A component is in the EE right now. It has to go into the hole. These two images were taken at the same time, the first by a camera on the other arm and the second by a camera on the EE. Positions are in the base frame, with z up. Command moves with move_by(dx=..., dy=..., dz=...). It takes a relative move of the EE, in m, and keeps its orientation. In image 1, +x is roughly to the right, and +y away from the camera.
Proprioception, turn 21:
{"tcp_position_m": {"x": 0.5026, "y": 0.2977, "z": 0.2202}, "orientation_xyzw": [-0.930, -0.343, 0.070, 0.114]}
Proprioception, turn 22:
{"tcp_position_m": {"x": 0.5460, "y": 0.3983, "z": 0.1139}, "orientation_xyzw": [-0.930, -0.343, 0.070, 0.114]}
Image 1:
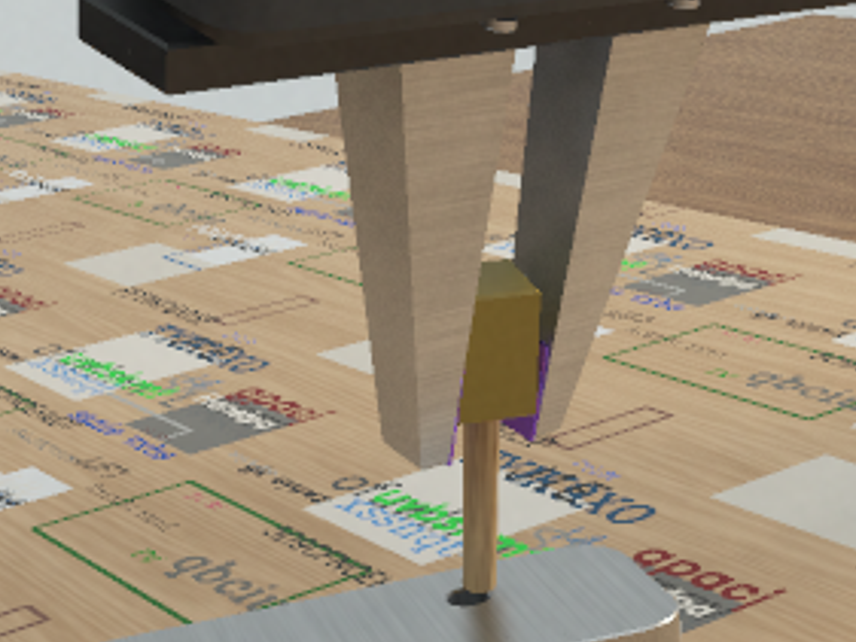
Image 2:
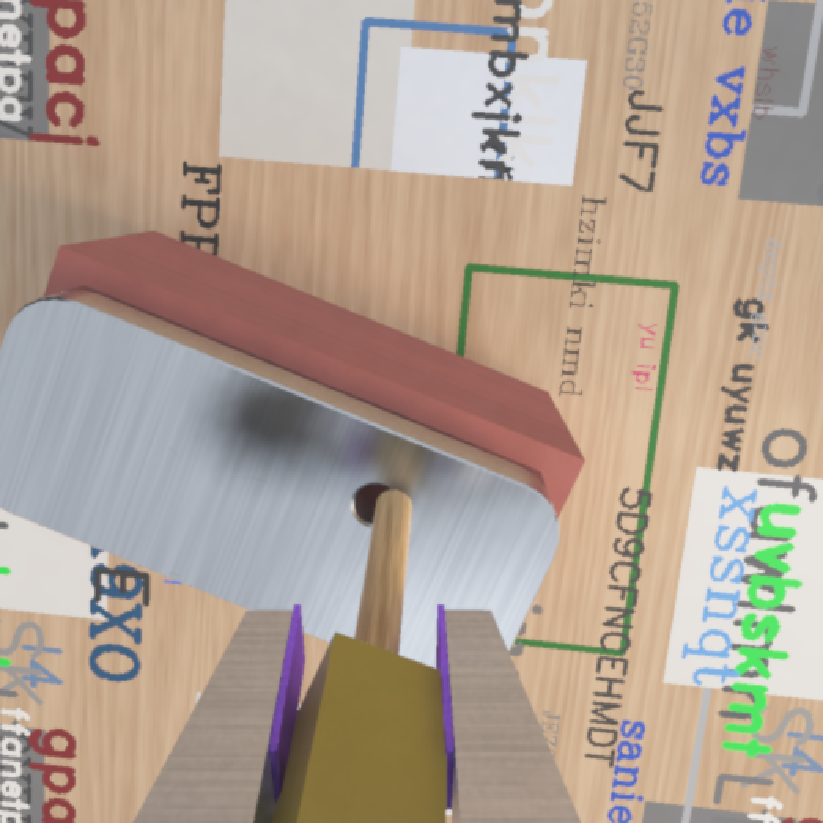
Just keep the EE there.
move_by(dx=0.0000, dy=0.0000, dz=0.0000)
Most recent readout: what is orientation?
[-0.930, -0.343, 0.070, 0.114]
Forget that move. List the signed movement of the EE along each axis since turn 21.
{"x": 0.0434, "y": 0.1006, "z": -0.1063}
